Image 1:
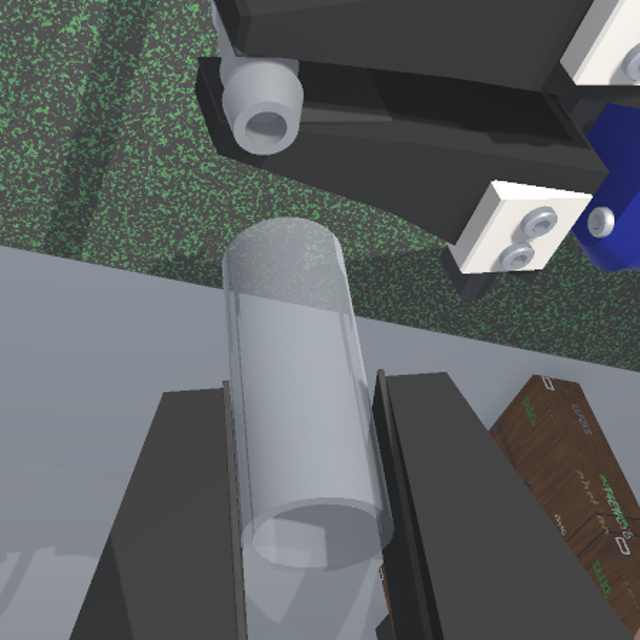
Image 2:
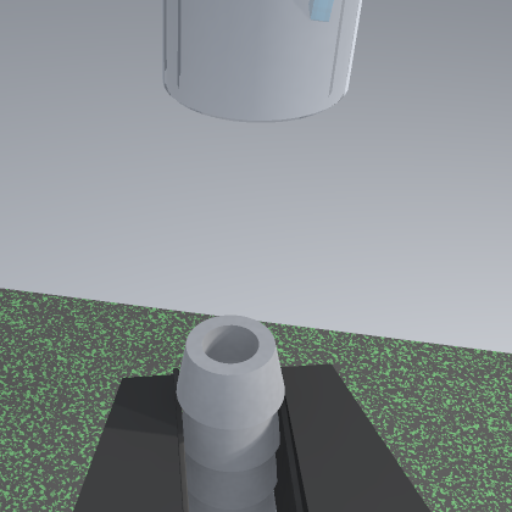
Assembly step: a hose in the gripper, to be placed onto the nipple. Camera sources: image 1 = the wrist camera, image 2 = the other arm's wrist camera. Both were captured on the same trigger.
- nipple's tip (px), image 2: (230, 343)

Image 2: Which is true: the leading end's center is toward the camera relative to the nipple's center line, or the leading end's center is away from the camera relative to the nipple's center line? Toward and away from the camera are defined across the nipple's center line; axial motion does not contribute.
away

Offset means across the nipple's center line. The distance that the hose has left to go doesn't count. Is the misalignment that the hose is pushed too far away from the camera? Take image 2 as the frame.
Yes
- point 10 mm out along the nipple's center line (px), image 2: (230, 263)
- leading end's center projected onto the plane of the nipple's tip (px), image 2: (248, 338)
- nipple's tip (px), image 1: (266, 129)

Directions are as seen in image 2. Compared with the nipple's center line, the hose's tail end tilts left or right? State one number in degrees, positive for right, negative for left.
+2.7
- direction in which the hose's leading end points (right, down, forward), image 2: [0.01, 0.73, 0.69]
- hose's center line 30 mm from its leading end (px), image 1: (309, 477)
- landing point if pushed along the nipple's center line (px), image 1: (265, 117)
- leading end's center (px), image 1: (282, 261)
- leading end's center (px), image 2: (254, 82)

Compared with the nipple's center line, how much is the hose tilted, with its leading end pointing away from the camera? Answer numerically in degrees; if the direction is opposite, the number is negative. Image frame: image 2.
-0.9
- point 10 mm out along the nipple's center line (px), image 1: (271, 178)
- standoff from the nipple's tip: 2.65 cm
